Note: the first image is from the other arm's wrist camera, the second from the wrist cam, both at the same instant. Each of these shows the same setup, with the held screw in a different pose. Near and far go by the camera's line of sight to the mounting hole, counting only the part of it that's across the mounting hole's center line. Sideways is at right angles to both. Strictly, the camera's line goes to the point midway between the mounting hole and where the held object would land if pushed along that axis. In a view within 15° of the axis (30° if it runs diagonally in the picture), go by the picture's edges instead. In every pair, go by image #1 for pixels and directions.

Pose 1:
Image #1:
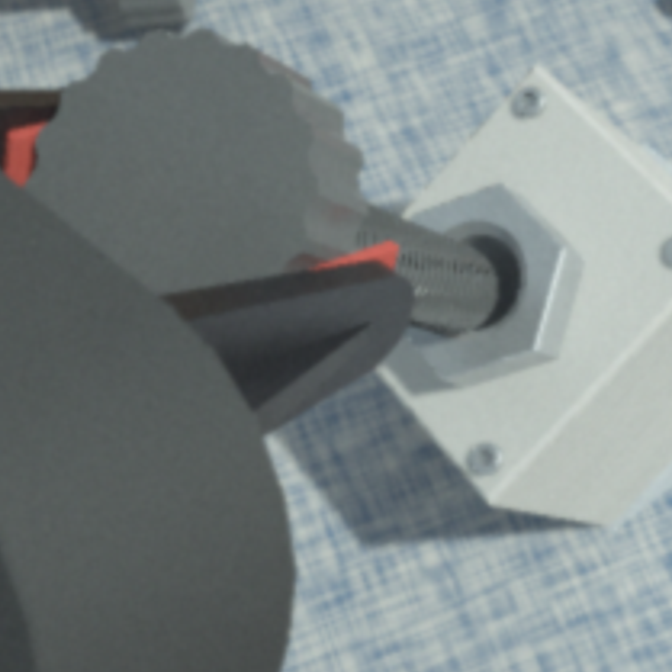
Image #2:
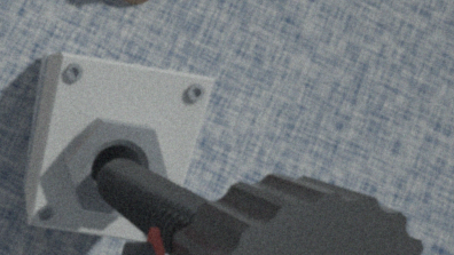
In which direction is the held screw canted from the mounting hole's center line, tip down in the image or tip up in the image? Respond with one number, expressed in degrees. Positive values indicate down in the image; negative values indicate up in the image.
-1

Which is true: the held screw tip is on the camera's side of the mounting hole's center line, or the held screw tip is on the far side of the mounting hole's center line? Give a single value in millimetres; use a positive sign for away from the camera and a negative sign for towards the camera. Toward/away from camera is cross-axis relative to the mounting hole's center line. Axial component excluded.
0.5

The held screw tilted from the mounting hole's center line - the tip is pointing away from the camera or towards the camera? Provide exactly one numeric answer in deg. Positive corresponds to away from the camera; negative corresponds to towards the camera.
7
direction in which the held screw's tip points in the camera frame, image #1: [0.30, 0.13, 0.95]
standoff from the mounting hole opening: 2.6 mm

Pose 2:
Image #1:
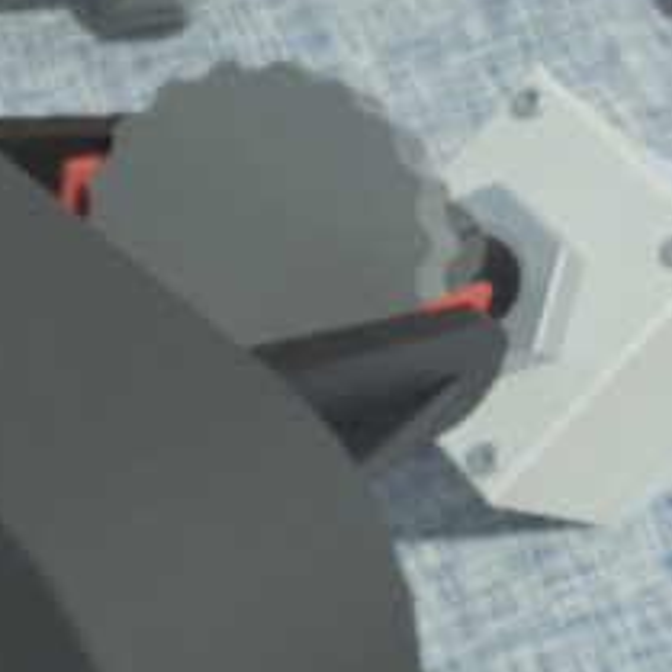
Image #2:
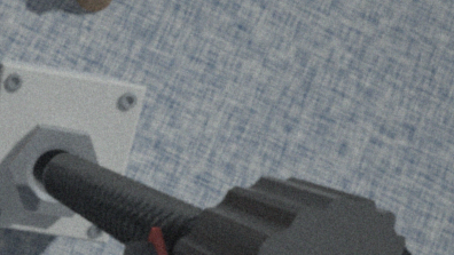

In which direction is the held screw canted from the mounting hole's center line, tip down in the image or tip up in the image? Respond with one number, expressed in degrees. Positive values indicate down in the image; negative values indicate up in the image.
-5

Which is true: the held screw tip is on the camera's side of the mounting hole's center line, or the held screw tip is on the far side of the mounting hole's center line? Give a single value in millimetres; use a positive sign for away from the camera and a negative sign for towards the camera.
-1.4

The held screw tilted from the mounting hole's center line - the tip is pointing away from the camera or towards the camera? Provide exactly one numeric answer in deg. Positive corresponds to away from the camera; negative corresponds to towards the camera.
19
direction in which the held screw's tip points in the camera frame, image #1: [0.14, -0.02, 0.99]
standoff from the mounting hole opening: 17.4 mm

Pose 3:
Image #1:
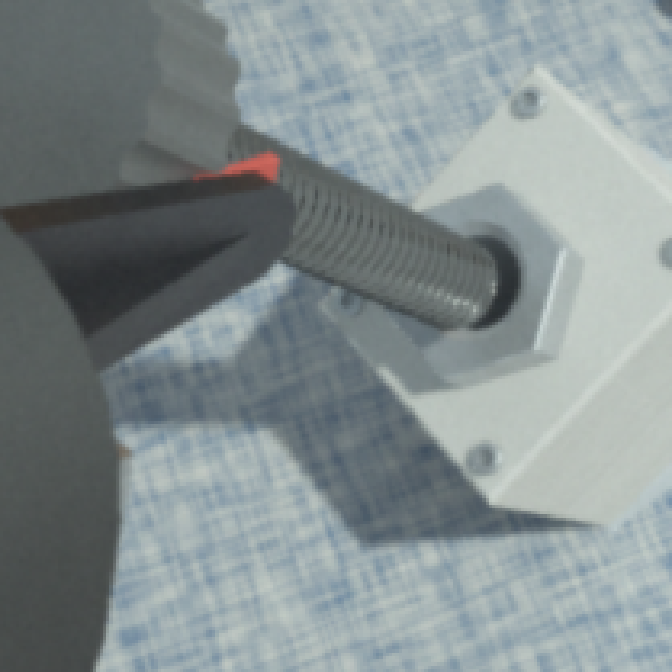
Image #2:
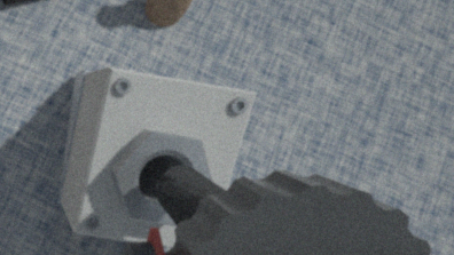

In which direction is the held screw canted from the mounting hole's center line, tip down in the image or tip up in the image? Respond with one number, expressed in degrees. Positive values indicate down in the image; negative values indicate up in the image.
1

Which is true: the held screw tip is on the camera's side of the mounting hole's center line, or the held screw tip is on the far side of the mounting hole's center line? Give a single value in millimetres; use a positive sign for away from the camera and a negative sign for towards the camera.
-2.5

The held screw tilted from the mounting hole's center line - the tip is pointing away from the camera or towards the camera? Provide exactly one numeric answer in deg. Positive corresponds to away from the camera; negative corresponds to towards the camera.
-6
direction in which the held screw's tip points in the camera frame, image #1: [0.47, 0.24, 0.85]
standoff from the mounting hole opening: 8.0 mm

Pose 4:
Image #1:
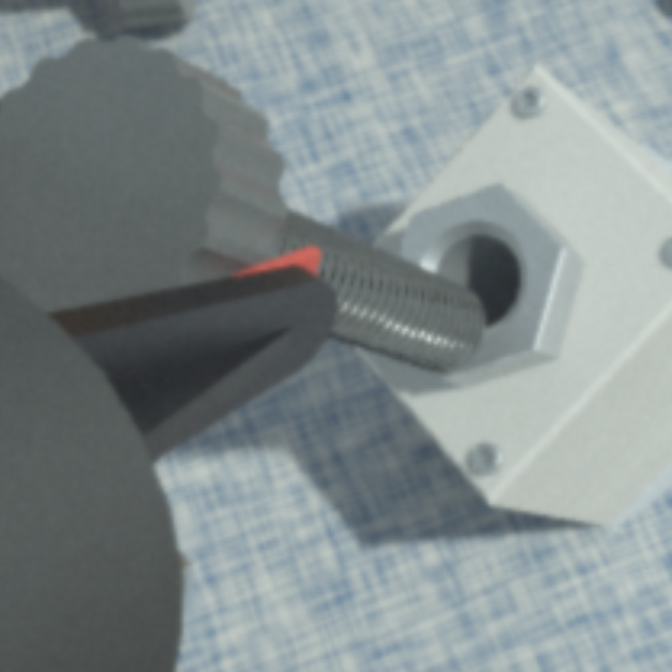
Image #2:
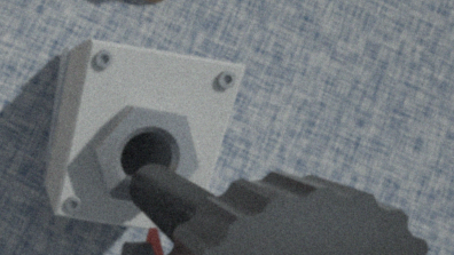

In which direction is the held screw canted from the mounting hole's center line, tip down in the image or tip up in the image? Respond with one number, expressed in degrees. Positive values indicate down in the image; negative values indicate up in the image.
0

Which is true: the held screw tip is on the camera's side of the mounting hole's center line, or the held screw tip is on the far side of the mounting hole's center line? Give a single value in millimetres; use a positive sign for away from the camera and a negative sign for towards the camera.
0.3

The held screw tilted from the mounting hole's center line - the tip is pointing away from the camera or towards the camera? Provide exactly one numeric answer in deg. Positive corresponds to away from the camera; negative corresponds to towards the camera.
0
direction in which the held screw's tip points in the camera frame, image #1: [0.39, 0.20, 0.90]
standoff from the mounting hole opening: 1.2 mm

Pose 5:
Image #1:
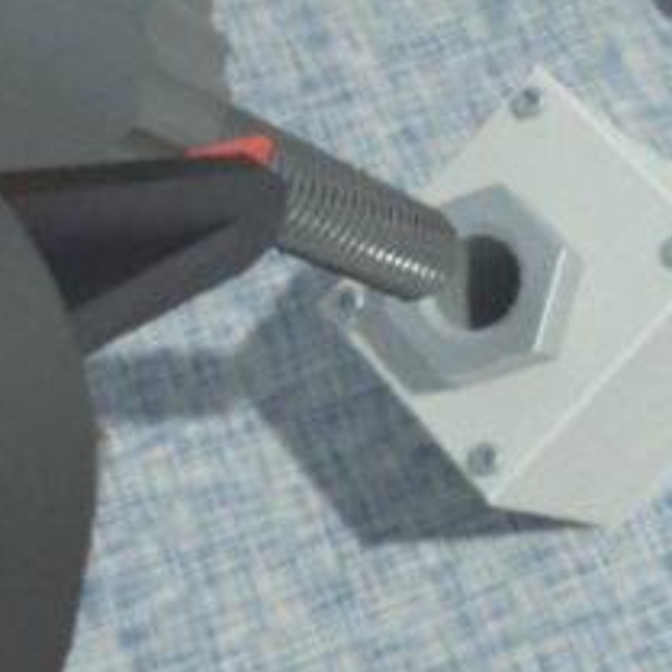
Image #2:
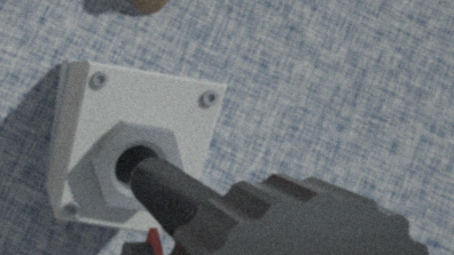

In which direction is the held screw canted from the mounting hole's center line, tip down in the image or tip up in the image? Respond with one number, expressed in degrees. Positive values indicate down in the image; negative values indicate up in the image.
0

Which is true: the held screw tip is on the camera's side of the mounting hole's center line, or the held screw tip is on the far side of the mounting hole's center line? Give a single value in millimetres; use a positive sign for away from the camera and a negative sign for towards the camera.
0.0

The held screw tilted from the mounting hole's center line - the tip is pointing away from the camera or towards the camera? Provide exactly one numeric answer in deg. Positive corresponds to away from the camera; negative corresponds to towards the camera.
0
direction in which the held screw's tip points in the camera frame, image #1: [0.40, 0.20, 0.90]
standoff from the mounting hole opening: 19.7 mm

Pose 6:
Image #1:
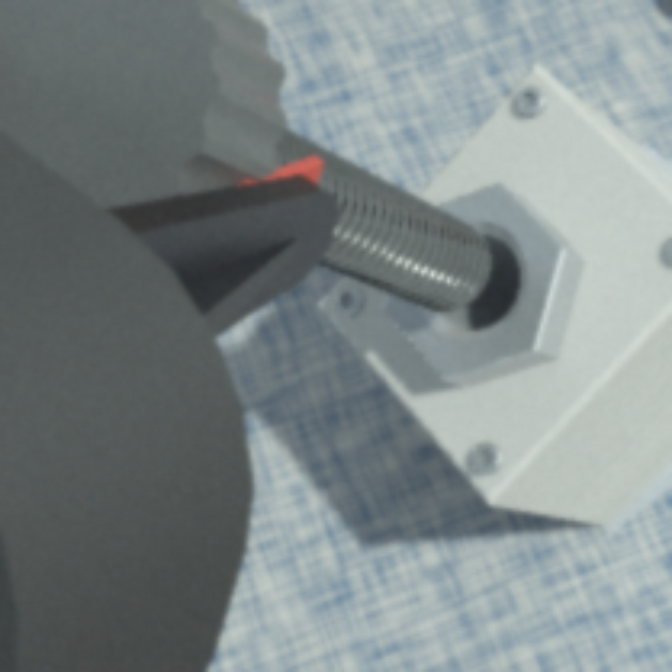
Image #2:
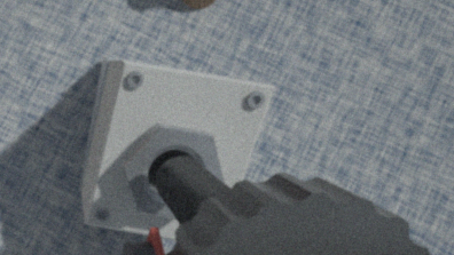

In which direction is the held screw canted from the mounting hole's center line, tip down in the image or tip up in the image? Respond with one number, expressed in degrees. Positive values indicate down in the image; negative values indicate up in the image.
0

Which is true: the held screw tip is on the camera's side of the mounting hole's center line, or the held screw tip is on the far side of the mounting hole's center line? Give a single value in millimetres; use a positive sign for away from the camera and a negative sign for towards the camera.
-0.1

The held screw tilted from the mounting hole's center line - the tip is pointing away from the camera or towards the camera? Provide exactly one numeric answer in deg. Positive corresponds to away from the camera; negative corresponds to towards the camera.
0
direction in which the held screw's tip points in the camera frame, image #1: [0.39, 0.19, 0.90]
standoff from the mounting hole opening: 9.0 mm
